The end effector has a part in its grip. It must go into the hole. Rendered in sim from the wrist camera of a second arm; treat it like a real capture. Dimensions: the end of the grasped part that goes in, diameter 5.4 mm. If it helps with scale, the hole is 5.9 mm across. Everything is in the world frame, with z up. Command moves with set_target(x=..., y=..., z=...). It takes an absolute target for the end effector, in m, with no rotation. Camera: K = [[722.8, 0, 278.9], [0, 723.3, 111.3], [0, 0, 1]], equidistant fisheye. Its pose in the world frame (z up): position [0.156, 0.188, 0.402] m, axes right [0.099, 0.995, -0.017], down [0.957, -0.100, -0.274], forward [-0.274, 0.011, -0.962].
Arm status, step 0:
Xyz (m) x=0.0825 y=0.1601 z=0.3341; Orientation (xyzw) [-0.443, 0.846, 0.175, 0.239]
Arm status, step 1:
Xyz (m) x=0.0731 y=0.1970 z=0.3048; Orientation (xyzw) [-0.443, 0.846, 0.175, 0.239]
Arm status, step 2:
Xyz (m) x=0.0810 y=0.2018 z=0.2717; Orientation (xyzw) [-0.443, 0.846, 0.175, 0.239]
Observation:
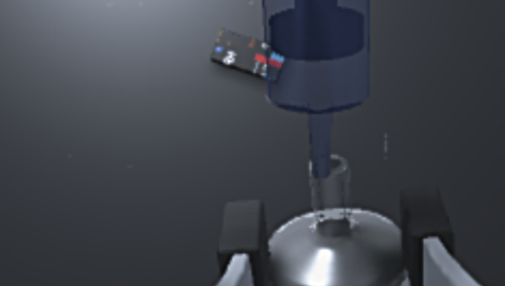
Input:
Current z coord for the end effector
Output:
0.2717

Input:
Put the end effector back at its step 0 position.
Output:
set_target(x=0.0825, y=0.1601, z=0.3341)

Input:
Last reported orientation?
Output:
[-0.443, 0.846, 0.175, 0.239]

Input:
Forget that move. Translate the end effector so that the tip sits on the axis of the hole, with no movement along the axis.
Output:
set_target(x=0.0776, y=0.2040, z=0.2680)

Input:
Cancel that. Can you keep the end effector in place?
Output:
set_target(x=0.0810, y=0.2018, z=0.2717)
